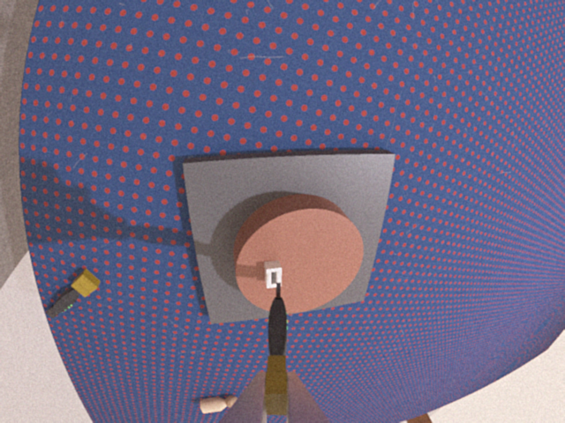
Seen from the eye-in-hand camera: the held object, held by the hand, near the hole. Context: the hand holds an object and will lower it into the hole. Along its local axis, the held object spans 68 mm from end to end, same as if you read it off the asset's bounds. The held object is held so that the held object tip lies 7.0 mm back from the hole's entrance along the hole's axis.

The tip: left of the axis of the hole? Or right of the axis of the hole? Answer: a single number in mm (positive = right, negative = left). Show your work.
Tip at (278, 288), hole at (274, 278)
Gap along the axis ≈ 7.0 mm
Pushed straight in, it lands at (275, 279)
Its miss has a component of 1.4 px right
Scale that way ≈ 1.94 px/mm
Offset = 1.4 / 1.94 = 0.7 mm
Final answer: 0.7
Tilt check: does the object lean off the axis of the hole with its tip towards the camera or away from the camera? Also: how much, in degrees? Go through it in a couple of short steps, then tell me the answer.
If it were straight, the object would be seen about 45° from end-on
It's seen about 34° from end-on
Its rear end leans 45 - 34 = 11° towards the camera, so its tip points away from the camera
Final answer: 11° away
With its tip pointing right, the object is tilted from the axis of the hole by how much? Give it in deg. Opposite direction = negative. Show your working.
Tip at (278, 288)
50 mm back along its center line: (277, 364)
If it were straight, that would be at (305, 374)
The difference has a component of 23.6 px left
At about 2.72 px/mm, that's 23.6 / 2.72 = 8.7 mm
Its rear end leans asin(8.7 / 50) = 10° that way, so its tip points right
Final answer: 10
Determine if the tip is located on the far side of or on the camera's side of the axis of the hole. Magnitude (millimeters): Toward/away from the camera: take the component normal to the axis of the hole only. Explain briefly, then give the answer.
Tip at (278, 288), hole at (274, 278)
Gap along the axis ≈ 7.0 mm
Pushed straight in, it lands at (275, 279)
Its miss has a component of 1.7 px away from the camera
Scale that way ≈ 1.41 px/mm
Offset = 1.7 / 1.41 = 1.2 mm
Final answer: 1.2 mm to the far side
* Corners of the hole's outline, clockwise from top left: (271, 272), (277, 271), (276, 283), (271, 284)
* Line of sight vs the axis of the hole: 43°
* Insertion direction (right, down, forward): [-0.21, -0.46, 0.86]
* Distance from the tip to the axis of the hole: 1.4 mm
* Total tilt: 15°
